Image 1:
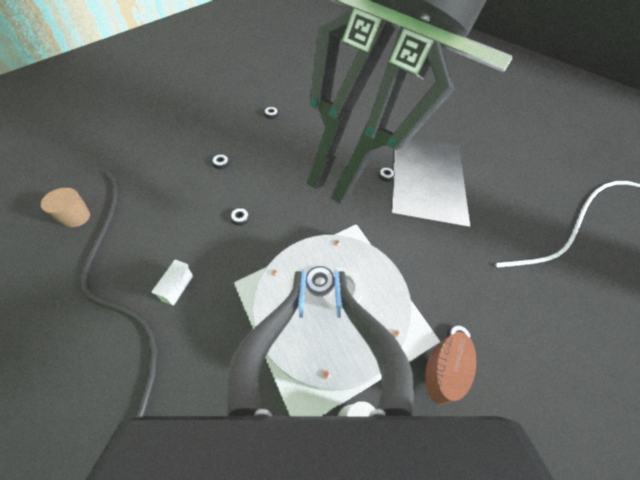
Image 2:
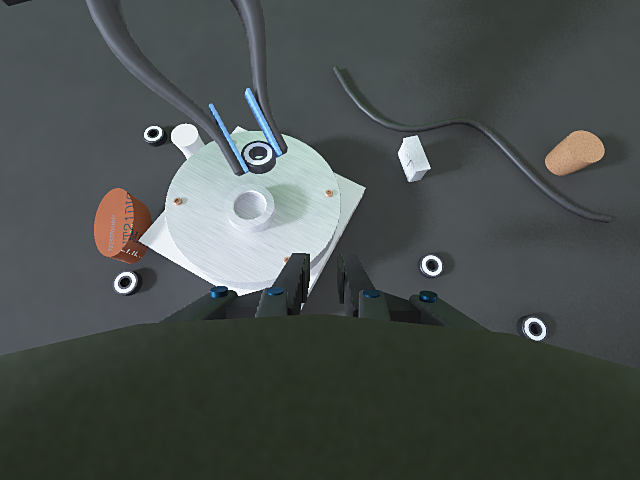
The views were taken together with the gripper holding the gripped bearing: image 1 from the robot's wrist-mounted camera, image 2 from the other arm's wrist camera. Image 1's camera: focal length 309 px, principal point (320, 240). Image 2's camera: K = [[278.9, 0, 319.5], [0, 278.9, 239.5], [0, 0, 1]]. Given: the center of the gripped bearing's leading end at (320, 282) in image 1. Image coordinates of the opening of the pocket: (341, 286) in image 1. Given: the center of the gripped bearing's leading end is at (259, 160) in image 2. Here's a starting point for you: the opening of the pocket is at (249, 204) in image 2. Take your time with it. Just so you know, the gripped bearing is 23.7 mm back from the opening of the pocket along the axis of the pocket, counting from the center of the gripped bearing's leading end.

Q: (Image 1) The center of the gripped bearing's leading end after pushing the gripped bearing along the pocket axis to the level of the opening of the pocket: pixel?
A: (320, 296)
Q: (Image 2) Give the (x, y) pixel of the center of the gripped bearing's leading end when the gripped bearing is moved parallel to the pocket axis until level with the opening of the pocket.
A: (264, 185)
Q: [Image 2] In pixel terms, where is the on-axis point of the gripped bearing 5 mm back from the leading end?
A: (258, 154)
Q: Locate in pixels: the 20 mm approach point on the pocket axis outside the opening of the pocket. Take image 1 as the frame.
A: (342, 274)
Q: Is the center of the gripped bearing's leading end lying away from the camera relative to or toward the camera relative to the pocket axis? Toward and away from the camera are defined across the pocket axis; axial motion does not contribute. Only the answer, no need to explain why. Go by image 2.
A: Away
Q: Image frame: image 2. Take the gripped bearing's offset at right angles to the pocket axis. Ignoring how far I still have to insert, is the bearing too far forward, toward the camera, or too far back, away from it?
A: It's too far back.
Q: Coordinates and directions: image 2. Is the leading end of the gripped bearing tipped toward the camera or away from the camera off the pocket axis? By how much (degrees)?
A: Toward, 2°
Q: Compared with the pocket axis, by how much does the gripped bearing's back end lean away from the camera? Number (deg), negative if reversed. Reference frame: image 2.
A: 2
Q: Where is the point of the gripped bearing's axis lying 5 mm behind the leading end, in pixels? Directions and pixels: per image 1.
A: (319, 279)
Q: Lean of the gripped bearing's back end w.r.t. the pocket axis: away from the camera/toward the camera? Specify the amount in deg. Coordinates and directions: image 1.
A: Toward, 2°
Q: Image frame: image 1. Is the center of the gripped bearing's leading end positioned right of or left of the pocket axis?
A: Left
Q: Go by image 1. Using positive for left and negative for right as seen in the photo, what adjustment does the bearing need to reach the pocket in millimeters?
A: -13.8 mm
